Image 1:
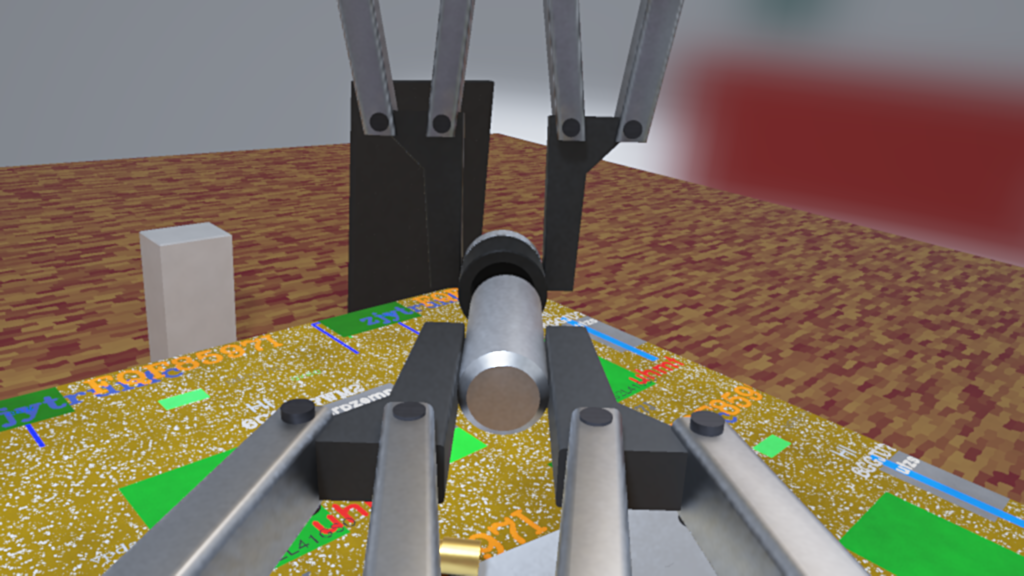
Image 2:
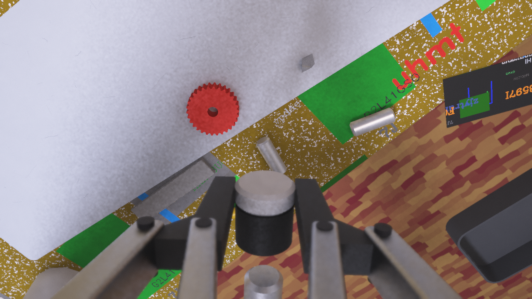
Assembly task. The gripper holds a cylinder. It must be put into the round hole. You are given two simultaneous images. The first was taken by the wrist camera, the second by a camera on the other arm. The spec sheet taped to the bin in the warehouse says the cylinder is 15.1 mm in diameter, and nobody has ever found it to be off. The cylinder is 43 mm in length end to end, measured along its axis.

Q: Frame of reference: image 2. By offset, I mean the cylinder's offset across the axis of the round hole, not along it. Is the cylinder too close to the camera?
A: Yes.

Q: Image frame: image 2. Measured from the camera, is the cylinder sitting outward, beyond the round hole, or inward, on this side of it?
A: Inward

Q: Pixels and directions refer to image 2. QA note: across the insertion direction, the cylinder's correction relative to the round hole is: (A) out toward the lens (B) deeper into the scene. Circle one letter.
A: B

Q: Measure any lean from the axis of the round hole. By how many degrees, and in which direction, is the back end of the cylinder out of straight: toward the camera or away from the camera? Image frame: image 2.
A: 3°, away from the camera

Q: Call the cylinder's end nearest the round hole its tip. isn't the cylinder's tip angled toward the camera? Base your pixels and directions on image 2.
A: yes

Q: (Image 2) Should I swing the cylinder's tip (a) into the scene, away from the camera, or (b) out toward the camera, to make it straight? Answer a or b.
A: a
